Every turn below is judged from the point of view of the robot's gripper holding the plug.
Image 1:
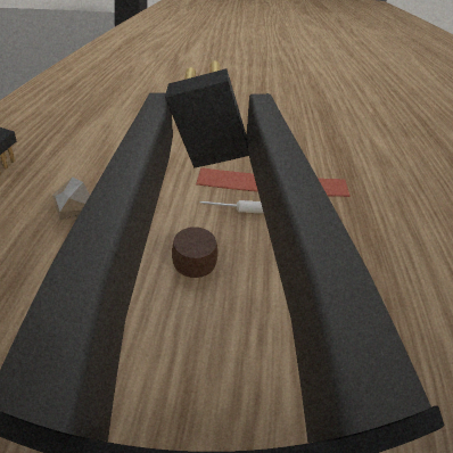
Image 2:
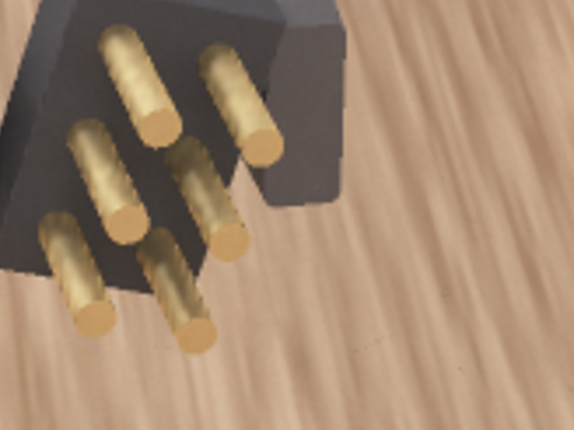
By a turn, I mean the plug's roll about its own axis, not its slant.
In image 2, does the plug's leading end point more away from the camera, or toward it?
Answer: toward

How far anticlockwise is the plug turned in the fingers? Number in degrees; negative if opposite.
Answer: 17
